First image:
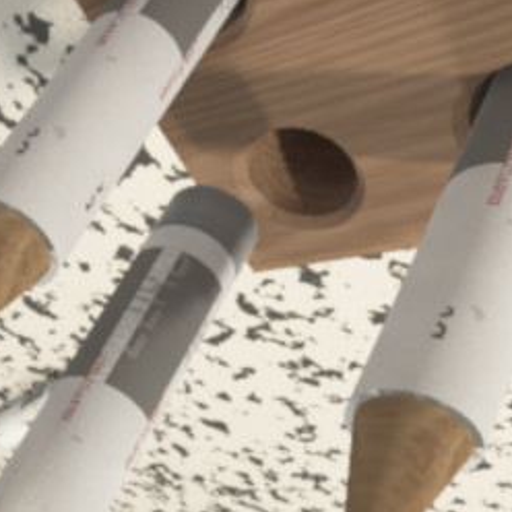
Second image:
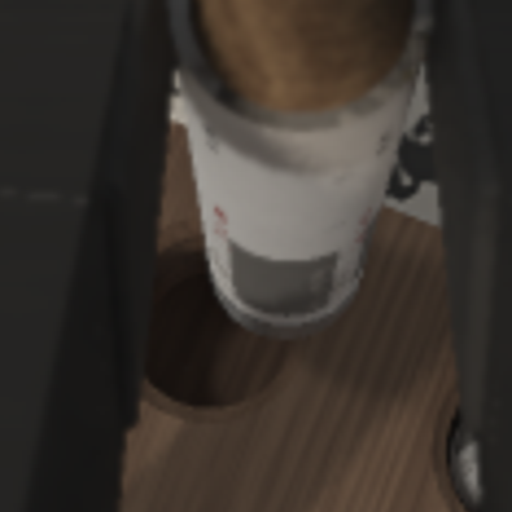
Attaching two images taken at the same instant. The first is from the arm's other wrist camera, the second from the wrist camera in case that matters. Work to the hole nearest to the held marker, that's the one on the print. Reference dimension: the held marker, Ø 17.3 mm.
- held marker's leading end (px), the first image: [214, 218]
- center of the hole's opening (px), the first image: [296, 180]
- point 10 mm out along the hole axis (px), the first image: [277, 216]
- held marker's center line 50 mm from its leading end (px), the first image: [91, 429]
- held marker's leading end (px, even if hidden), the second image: [286, 263]
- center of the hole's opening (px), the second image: [210, 317]
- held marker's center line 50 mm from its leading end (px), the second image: [292, 152]
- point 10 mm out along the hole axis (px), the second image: [208, 303]
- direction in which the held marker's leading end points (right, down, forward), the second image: [-0.02, 0.39, 0.92]
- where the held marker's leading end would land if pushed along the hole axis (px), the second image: [284, 288]
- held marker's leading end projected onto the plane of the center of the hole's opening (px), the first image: [249, 158]
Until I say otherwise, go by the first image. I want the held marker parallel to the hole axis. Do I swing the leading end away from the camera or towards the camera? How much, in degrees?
0°
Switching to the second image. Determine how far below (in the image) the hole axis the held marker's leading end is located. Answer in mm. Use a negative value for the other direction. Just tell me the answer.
-3.4
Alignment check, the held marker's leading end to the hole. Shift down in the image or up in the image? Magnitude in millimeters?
down, 3.4 mm
